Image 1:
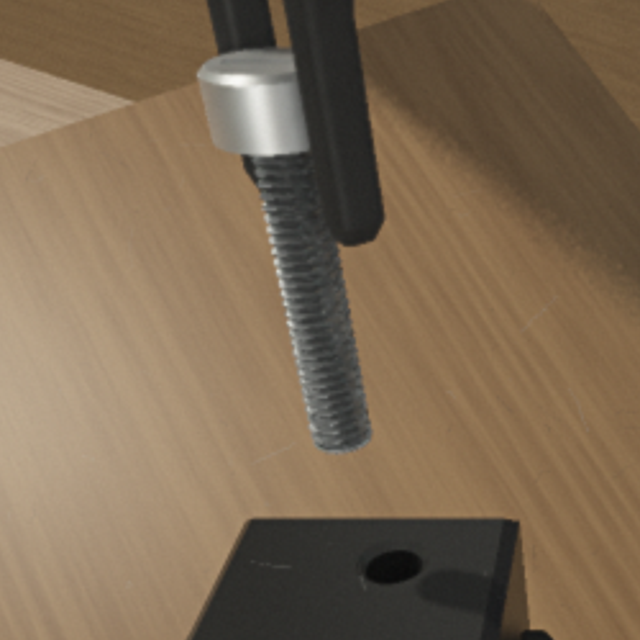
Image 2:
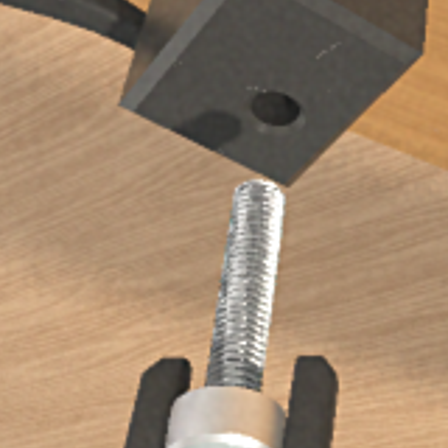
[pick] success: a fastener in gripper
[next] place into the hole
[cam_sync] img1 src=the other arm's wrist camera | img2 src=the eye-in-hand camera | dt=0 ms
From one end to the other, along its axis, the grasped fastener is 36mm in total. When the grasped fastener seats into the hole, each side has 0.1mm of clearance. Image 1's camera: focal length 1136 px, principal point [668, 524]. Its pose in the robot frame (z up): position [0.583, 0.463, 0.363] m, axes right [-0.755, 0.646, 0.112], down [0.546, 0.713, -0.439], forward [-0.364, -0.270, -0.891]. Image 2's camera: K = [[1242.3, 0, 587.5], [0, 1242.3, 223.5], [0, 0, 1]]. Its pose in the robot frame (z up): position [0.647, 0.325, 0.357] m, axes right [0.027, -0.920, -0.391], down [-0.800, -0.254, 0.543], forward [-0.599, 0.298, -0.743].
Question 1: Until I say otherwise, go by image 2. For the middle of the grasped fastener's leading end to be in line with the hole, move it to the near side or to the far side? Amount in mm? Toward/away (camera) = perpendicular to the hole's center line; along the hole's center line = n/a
far side, 2.7 mm

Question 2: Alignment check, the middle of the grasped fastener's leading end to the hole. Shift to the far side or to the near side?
far side

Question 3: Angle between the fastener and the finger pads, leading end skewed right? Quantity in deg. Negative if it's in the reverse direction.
-2

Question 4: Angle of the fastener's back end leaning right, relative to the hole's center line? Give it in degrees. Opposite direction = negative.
2

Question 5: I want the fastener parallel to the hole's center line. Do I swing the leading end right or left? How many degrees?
right, 2 degrees
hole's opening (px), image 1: [393, 561]
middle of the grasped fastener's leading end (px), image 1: [343, 440]
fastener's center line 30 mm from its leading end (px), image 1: [283, 134]
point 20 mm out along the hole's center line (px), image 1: [364, 401]
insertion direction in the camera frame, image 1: [0.00, 0.80, 0.59]
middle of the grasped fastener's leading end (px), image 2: [260, 194]
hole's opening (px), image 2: [274, 113]
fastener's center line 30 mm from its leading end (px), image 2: [229, 415]
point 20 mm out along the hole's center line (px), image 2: [251, 233]
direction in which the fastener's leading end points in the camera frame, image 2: [-0.06, -0.77, 0.63]
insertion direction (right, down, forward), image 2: [-0.03, -0.76, 0.65]
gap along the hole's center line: 16.1 mm
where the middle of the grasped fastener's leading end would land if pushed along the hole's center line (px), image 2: [278, 99]
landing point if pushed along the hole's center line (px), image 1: [368, 566]
